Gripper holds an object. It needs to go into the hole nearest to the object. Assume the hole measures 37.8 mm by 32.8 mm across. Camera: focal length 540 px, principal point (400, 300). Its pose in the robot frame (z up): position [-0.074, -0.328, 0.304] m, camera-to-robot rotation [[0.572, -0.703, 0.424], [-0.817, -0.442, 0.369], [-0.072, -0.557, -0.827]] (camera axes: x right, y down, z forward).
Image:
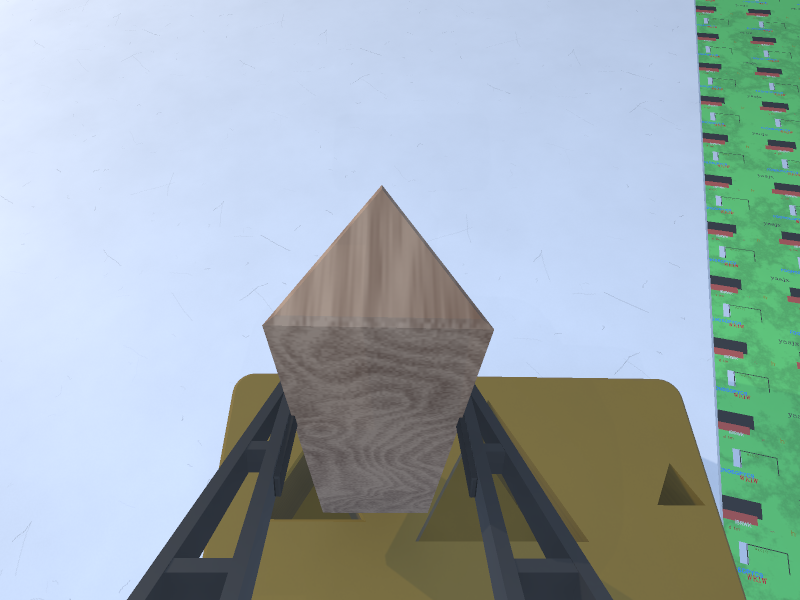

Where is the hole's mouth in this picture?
(312, 488)
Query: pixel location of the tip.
(376, 483)
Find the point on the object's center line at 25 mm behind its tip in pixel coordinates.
(376, 462)
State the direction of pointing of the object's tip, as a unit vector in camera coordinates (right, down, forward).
[-0.04, 0.56, 0.83]
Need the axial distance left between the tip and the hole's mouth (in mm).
9.1
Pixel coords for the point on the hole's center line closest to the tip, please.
(310, 481)
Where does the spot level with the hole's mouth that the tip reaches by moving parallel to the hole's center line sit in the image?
(376, 489)
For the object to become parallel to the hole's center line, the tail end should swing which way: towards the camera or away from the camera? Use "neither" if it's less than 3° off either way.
neither
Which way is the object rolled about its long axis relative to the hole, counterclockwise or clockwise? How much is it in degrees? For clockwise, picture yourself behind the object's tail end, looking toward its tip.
0°
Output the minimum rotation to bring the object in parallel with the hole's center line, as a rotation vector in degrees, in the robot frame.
[0, 0, 0]
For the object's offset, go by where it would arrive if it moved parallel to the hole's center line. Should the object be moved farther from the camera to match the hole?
Yes
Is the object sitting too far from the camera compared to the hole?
No
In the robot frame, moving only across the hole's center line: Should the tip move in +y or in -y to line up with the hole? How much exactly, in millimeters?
19.7 mm +y
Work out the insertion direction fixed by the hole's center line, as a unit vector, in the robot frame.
[-0.07, 0.09, -0.99]
